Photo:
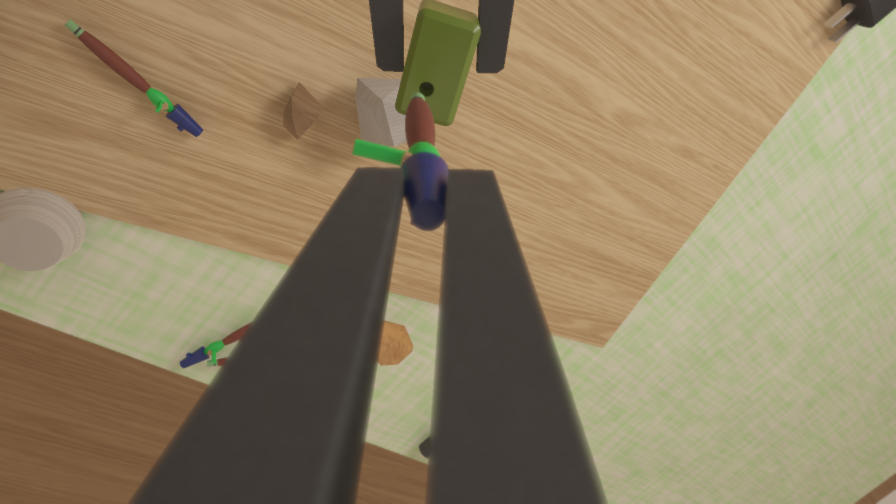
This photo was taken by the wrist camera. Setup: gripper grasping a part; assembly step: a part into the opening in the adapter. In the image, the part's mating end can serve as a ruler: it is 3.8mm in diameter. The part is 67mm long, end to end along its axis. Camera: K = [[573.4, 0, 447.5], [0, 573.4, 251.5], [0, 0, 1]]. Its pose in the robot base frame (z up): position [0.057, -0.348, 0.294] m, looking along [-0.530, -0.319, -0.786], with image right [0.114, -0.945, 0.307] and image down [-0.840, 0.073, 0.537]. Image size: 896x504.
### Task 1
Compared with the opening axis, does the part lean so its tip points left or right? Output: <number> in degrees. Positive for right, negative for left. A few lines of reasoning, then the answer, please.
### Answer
Tip at [417, 99]
50 mm back along its center line: [424, 172]
If it were straight, that would be at [403, 188]
The difference has a component of 18.0 px right
At about 5.67 px/mm, that's 18.0 / 5.67 = 3.2 mm
Its rear end leans asin(3.2 / 50) = 4° that way, so its tip points left
Answer: -4
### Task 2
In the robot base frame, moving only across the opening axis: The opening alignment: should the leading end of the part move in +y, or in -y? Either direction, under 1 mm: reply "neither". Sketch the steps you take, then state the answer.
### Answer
Move right ≈ 1.9 mm, along [-0.04, -0.95, 0.31]
Move away from the camera ≈ -0.1 mm, along [-1.00, 0.04, -0.02]
y: 1.9 × -0.95 + -0.1 × 0.04 = -1.8 mm
Answer: -y
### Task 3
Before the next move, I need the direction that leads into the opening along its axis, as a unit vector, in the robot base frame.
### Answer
[0.01, -0.31, -0.95]
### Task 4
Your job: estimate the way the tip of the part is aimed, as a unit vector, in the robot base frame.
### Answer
[-0.06, -0.25, -0.97]
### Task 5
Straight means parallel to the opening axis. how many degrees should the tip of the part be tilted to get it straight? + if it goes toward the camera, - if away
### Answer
+4°
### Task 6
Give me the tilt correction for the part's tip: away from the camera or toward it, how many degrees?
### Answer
Toward the camera, 4°
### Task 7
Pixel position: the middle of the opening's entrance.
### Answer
[426, 89]
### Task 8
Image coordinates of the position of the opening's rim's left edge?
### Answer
[418, 88]
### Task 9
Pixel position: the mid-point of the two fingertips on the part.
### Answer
[426, 180]
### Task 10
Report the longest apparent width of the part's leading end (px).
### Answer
15 px
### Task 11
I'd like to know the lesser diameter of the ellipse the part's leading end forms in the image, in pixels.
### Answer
15 px
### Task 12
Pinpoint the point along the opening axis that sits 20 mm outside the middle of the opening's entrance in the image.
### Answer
[423, 115]
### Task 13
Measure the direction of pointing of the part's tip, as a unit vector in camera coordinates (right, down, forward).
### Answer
[-0.07, -0.49, 0.87]
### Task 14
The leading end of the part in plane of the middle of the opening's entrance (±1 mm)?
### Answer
No
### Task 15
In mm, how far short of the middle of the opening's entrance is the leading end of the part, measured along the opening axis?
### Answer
9.3 mm
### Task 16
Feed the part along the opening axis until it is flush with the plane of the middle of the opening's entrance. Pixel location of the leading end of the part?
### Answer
[419, 88]
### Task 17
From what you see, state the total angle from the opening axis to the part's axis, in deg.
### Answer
6°
